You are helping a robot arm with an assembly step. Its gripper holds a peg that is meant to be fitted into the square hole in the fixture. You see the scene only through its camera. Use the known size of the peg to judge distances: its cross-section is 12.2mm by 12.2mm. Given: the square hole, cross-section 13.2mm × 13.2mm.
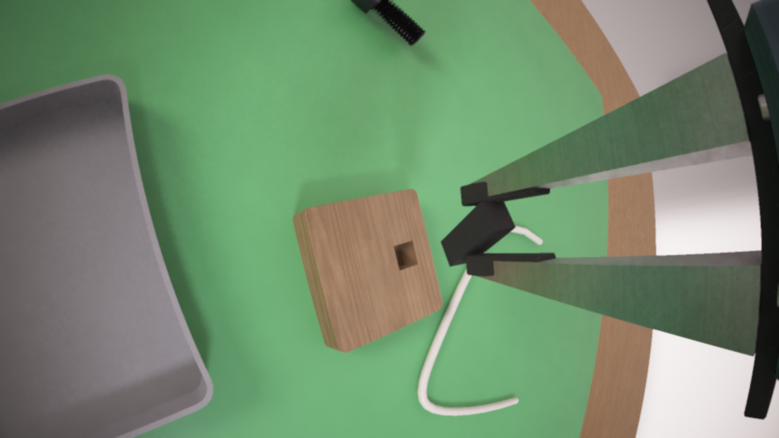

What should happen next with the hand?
Swing the peg's rear end 21° down in the image and 13° farther from the camera, pivoting on its tip. Roll it 9° counterclockwise, as seen from its rear end. Shift the peg 1.1 mm up in the image and 1.4 mm farther from the camera. Then slide it straight in.
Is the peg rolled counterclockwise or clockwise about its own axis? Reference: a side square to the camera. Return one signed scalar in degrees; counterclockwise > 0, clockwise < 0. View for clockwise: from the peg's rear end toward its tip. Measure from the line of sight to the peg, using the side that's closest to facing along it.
-25
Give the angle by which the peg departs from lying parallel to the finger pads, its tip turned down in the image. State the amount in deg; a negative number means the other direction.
25
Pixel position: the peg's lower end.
(456, 252)
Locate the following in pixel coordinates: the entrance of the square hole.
(406, 255)
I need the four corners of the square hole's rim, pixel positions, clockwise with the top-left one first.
(393, 246), (412, 240), (418, 264), (399, 270)
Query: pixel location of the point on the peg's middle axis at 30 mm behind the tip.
(493, 219)
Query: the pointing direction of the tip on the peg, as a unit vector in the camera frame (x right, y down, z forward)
[-0.33, 0.49, 0.81]
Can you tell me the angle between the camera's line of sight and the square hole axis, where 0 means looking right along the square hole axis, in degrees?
39°
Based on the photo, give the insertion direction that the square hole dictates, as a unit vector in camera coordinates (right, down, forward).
[-0.59, 0.14, 0.79]
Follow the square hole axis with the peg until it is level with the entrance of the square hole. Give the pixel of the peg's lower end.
(404, 257)
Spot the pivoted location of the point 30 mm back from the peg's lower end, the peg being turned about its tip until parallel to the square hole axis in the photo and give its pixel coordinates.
(511, 245)
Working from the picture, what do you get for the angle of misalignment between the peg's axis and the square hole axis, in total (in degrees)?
25°
